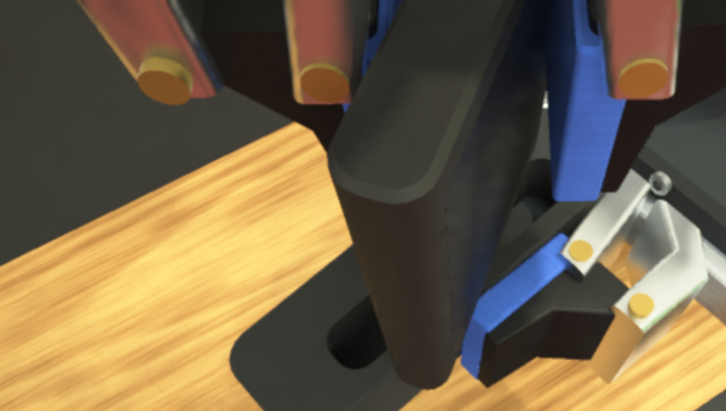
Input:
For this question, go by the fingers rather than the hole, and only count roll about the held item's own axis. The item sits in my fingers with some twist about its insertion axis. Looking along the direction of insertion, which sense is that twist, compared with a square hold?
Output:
Clockwise

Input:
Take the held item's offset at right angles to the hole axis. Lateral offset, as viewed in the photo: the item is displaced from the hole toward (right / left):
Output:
Right

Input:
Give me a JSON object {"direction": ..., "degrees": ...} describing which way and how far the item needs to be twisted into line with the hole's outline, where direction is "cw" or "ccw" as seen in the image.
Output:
{"direction": "cw", "degrees": 28}

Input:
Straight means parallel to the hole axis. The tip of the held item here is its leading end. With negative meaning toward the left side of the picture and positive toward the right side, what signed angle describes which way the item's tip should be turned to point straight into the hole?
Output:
+3°
